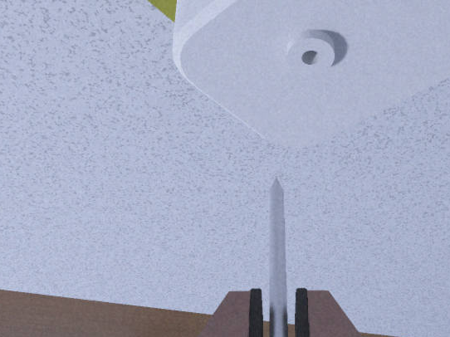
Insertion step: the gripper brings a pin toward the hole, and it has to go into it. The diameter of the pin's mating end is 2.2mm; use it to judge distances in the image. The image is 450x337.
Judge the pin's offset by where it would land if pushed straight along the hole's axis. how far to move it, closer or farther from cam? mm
farther, 4.5 mm
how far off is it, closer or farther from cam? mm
closer, 4.5 mm
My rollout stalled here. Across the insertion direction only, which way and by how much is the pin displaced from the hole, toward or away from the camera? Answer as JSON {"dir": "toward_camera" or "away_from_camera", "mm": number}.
{"dir": "toward_camera", "mm": 4.5}
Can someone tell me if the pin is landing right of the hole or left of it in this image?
It's landing left of it.
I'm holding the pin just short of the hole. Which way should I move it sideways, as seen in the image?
Right.
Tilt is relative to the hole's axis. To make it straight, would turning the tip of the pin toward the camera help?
Yes
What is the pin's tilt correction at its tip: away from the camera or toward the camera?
The tip needs 19.3° toward the camera.
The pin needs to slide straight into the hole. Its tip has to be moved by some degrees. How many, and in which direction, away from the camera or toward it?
19.3 degrees, toward the camera.
